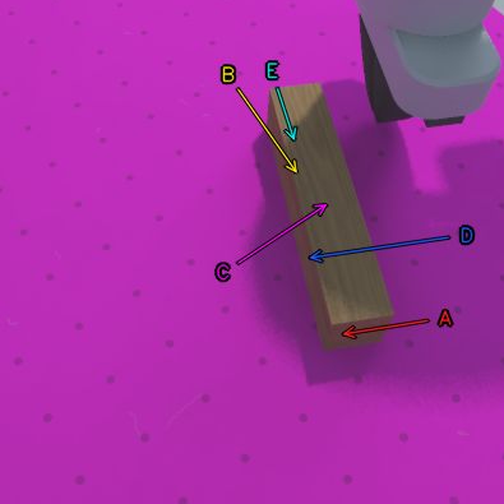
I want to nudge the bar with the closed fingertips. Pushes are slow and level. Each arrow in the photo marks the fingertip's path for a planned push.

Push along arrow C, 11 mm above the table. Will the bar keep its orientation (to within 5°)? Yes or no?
Yes
